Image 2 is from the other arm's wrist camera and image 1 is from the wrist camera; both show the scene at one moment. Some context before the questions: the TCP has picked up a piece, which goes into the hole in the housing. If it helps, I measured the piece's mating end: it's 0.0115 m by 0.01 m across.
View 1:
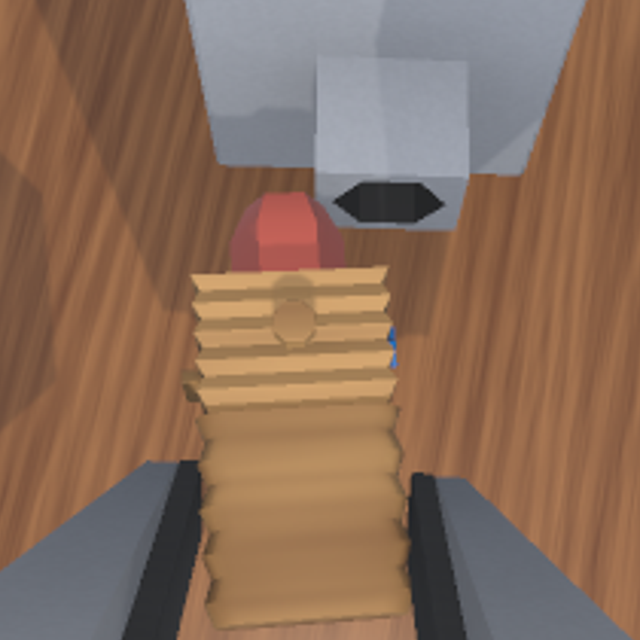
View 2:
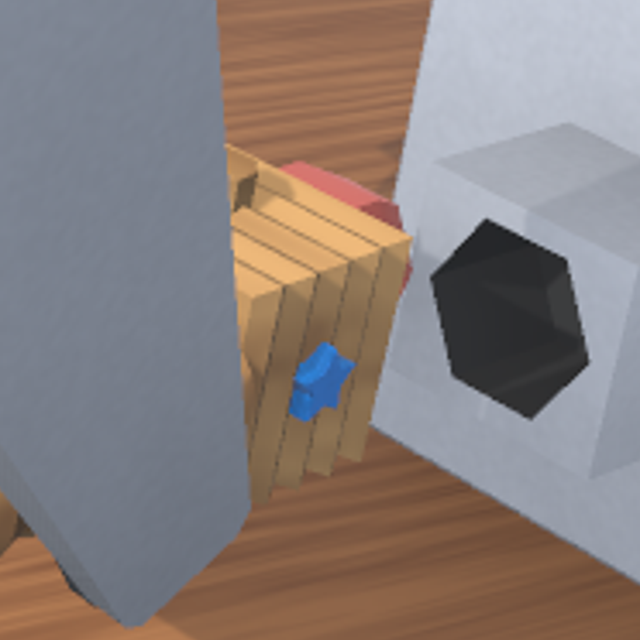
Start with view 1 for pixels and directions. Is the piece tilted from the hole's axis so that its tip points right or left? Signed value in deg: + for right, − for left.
-5

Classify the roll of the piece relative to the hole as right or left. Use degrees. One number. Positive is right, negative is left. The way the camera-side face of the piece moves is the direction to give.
2

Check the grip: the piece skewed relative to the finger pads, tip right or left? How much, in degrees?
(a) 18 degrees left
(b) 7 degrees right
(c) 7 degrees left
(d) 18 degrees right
c
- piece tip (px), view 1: [284, 207]
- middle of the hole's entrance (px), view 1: [389, 203]
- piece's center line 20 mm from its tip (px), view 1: [297, 395]
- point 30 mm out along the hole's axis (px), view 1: [388, 487]
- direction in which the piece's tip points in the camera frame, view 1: [-0.09, -0.98, 0.19]
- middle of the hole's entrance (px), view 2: [508, 319]
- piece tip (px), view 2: [359, 243]
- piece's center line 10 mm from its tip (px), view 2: [251, 283]
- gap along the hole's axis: 0.9 mm
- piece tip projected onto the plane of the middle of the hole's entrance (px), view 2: [369, 239]
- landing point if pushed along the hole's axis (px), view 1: [285, 198]

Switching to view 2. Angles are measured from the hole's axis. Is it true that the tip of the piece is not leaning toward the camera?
Yes

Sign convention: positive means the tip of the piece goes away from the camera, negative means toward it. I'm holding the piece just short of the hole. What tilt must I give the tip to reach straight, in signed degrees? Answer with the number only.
-4

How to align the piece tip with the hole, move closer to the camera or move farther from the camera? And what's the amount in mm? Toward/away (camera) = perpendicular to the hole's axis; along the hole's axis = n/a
8.3 mm closer

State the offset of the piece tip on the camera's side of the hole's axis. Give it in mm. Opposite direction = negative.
-8.3
